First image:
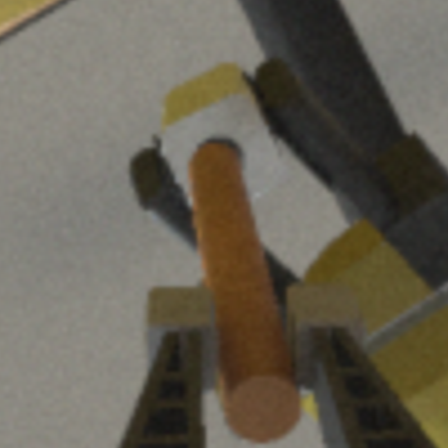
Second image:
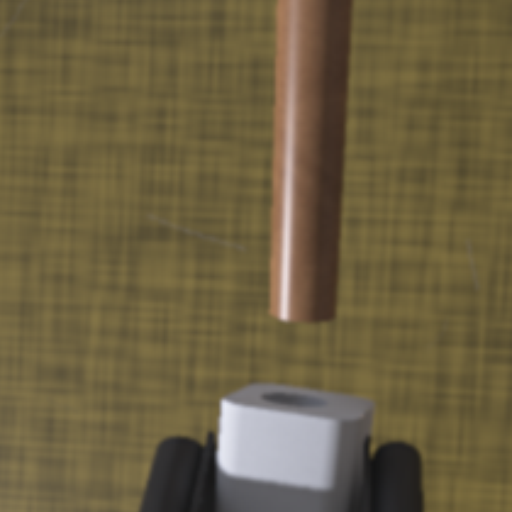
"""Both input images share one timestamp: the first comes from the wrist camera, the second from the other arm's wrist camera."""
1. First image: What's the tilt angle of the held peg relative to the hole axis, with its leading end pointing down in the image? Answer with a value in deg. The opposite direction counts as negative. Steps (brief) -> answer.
Leading end at (214, 168)
50 mm back along its center line: (239, 293)
If it were straight, that would be at (223, 251)
The difference has a component of 43.8 px down in the image
At about 6.36 px/mm, that's 43.8 / 6.36 = 6.9 mm
Its rear end leans asin(6.9 / 50) = 8° that way, so its leading end points up in the image
Answer: -8

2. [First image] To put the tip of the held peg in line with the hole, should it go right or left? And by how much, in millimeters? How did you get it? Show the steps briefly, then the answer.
Leading end at (214, 168), hole at (219, 160)
Gap along the axis ≈ 12.8 mm
Pushed straight in, it lands at (212, 152)
Its miss has a component of 6.8 px left
Scale that way ≈ 5.07 px/mm
Offset = 6.8 / 5.07 = 1.3 mm
Answer: Right, 1.3 mm

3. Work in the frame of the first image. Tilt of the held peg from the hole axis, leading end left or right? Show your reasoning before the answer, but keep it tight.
Leading end at (214, 168)
50 mm back along its center line: (239, 293)
If it were straight, that would be at (223, 251)
The difference has a component of 17.0 px right
At about 6.66 px/mm, that's 17.0 / 6.66 = 2.6 mm
Its rear end leans asin(2.6 / 50) = 3° that way, so its leading end points left
Answer: Left

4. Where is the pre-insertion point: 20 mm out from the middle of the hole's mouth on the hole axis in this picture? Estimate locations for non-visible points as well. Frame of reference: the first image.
(222, 187)

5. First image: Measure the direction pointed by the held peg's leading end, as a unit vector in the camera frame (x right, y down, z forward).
[-0.08, -0.33, 0.94]

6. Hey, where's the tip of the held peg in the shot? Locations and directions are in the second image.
(303, 314)

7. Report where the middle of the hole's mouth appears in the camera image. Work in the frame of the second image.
(294, 399)

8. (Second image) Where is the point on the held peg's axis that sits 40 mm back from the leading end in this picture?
(314, 20)

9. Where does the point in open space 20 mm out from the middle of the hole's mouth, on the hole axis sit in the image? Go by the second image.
(306, 266)

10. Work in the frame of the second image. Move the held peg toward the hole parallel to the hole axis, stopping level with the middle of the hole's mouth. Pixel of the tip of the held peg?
(295, 397)
